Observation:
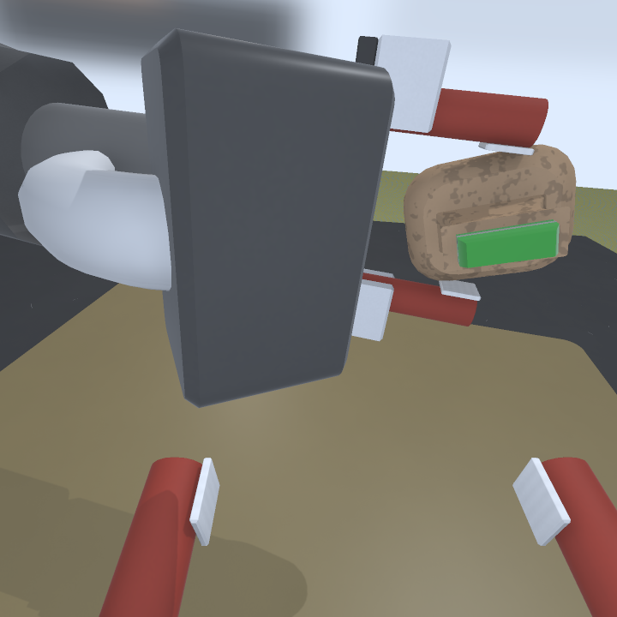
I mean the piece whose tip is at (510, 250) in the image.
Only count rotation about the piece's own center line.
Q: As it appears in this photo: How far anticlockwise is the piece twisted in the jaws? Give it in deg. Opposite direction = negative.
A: 19
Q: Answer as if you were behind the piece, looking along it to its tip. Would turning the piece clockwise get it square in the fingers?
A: no
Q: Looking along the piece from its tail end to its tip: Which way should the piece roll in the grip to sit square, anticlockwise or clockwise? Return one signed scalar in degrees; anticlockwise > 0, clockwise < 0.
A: 19
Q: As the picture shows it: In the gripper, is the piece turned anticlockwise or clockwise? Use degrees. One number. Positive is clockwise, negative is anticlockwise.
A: -19
